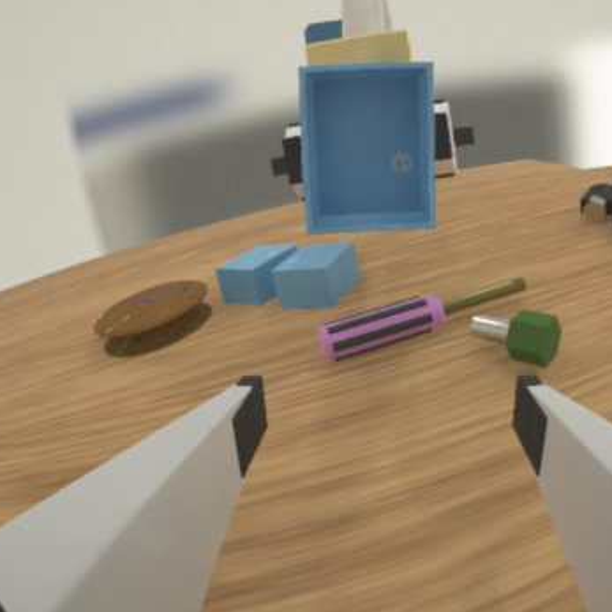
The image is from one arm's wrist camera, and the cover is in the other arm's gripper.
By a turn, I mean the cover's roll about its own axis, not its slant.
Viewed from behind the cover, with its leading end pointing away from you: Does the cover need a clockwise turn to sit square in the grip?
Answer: Yes

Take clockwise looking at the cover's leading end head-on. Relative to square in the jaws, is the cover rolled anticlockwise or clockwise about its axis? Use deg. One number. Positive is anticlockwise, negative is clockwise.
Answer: -7

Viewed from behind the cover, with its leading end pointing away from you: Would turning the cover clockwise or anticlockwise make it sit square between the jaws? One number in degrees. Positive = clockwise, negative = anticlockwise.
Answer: 7

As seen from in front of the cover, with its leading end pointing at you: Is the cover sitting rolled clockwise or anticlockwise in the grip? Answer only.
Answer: Clockwise
